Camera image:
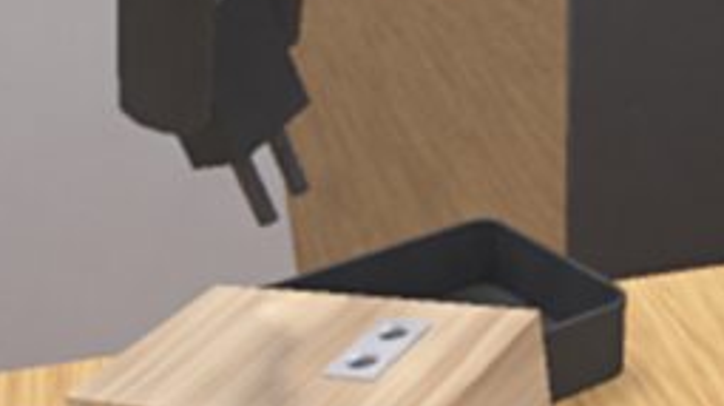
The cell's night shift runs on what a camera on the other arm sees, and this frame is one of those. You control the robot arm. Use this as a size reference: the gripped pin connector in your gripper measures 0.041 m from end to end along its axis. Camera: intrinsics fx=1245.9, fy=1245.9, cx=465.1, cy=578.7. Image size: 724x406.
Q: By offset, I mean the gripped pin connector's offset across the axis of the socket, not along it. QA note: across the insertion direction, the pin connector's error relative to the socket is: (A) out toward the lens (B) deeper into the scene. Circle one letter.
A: B
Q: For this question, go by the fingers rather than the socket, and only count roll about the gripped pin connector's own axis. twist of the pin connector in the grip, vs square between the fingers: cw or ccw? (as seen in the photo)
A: cw
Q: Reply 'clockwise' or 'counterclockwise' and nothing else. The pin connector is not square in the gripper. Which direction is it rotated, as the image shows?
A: clockwise
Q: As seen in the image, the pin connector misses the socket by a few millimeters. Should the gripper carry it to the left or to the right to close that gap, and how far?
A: To the right, 11.9 mm
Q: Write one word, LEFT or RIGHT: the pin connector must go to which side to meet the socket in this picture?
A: RIGHT
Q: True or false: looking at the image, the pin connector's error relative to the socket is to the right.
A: False
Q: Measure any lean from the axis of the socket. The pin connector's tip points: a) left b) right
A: b
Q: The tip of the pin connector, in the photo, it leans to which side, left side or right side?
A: right
